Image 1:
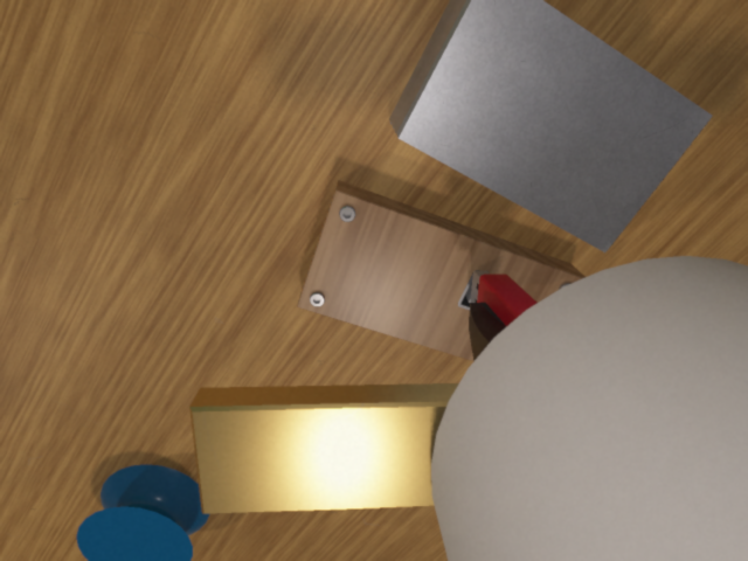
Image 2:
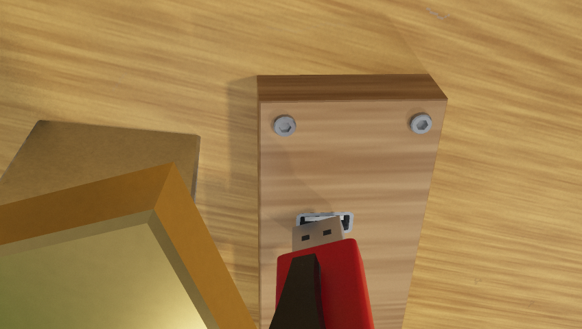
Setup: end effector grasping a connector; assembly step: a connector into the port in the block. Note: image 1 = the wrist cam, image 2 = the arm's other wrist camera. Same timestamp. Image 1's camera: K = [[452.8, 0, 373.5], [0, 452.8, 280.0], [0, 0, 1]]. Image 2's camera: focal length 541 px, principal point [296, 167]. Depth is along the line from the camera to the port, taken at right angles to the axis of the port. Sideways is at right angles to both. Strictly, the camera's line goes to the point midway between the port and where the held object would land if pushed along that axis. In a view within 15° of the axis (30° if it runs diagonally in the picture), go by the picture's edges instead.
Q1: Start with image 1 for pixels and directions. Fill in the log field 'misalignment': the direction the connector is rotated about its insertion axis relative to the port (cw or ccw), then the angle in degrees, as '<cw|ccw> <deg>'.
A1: ccw 19
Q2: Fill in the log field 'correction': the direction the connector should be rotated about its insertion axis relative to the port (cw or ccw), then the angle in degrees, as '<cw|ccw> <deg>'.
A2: cw 19
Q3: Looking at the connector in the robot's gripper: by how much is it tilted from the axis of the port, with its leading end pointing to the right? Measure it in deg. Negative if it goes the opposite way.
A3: -5
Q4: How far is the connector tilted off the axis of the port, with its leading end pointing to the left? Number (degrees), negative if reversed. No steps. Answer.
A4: 5
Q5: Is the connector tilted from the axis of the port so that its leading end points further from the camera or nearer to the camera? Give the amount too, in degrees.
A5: further, 2 deg
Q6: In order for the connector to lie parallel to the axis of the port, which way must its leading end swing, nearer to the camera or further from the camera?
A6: nearer
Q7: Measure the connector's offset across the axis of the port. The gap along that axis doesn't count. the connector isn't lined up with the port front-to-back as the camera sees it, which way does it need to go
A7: back, away from the camera
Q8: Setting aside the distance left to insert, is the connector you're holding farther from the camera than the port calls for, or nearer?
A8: Nearer
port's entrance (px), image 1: [474, 290]
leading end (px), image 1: [478, 287]
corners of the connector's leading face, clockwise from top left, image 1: [473, 270], [487, 270], [483, 304], [469, 305]
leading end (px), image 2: [317, 227]
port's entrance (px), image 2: [324, 223]
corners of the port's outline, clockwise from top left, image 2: [300, 216], [349, 214], [348, 229], [299, 231]
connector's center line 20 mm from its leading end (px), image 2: [321, 284]
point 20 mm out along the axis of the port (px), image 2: [337, 281]
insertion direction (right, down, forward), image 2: [-0.10, -0.54, 0.84]
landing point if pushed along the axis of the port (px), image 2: [317, 223]
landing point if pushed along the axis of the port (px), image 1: [477, 285]
